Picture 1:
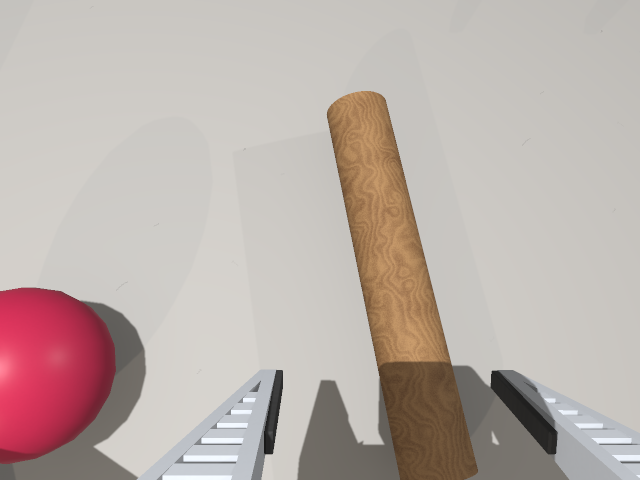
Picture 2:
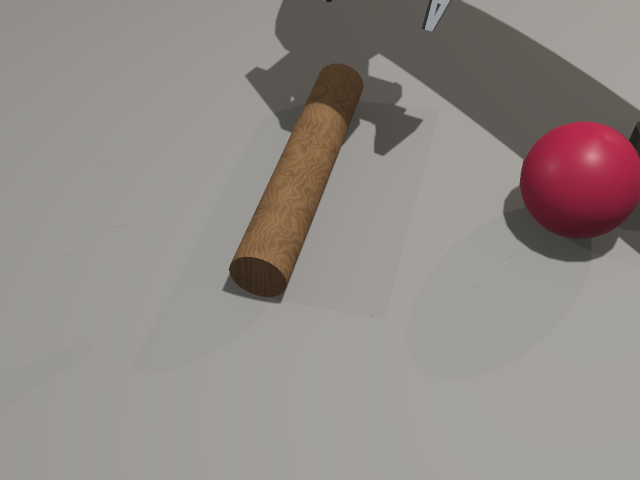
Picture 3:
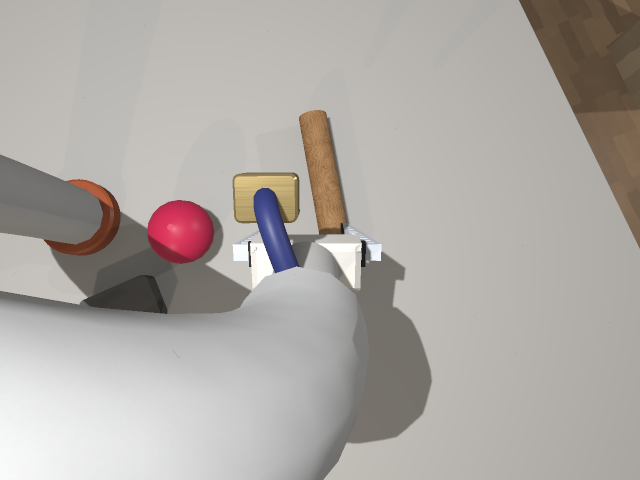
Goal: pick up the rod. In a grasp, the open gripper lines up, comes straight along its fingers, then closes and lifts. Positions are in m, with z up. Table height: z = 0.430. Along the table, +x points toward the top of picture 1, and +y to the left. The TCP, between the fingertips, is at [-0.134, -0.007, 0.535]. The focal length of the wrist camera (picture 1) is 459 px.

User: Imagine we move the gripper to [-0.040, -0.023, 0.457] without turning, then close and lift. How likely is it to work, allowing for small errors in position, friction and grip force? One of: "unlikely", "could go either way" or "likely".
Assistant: could go either way
